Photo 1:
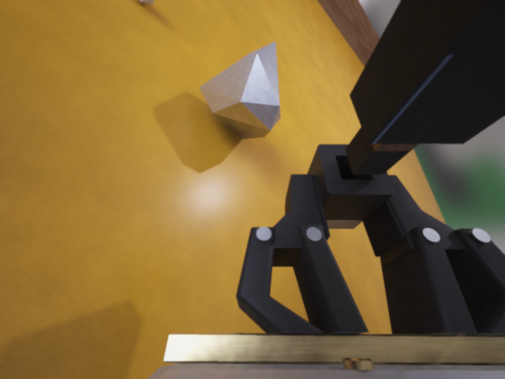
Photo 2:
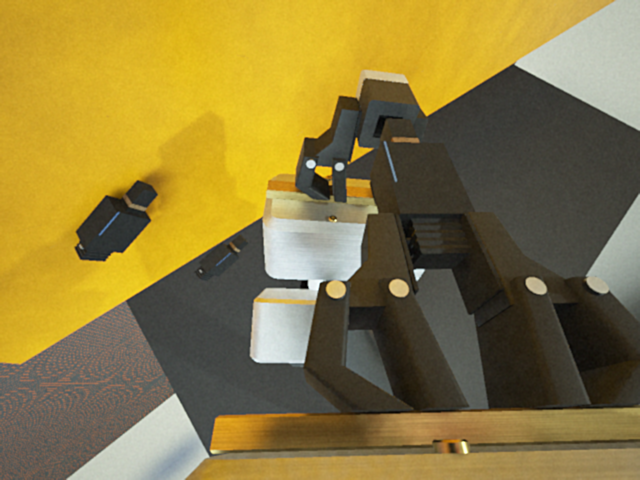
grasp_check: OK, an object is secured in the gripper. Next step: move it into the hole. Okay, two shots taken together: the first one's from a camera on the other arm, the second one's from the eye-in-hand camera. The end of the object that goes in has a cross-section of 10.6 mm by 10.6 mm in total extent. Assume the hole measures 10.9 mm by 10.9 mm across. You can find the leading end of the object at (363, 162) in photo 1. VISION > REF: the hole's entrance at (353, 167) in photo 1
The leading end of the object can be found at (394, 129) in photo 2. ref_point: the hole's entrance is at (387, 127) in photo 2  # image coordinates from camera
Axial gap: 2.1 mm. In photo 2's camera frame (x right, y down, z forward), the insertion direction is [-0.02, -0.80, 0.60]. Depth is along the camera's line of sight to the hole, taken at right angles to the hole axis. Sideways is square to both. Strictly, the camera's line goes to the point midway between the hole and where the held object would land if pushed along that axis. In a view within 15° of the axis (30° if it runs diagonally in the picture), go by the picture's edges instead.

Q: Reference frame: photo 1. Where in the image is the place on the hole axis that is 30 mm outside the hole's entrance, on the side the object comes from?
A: (407, 87)
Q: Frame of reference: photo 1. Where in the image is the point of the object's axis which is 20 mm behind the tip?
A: (403, 118)
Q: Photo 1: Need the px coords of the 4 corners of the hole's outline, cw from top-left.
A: (335, 155), (364, 155), (373, 179), (341, 179)
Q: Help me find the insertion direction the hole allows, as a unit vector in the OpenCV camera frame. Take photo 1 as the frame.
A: [-0.01, 0.53, 0.85]
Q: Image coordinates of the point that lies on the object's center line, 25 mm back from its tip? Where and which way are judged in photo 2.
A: (407, 168)
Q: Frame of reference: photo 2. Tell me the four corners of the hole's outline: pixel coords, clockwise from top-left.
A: (379, 114), (403, 117), (394, 139), (372, 137)
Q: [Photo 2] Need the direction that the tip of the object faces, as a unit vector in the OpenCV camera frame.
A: [-0.06, -0.85, 0.53]
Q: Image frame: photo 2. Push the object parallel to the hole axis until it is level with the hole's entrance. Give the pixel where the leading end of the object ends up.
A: (393, 126)
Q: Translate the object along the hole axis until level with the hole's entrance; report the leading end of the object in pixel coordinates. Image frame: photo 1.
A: (360, 165)
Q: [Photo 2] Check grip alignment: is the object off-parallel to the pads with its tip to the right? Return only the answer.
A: No
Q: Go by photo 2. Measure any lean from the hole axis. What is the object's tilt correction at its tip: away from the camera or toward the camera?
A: The tip needs 5° away from the camera.
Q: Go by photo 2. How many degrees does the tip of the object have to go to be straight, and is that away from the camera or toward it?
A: 5°, away from the camera
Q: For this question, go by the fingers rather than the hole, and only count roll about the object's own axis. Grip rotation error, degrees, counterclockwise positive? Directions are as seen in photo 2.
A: -4°
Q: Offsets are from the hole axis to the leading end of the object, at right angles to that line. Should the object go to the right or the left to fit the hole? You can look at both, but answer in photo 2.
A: It should go to the left.
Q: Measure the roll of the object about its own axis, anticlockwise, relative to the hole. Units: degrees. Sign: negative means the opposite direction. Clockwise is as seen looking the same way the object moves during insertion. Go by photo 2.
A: +3
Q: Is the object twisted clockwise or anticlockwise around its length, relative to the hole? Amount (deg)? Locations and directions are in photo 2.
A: 3° anticlockwise
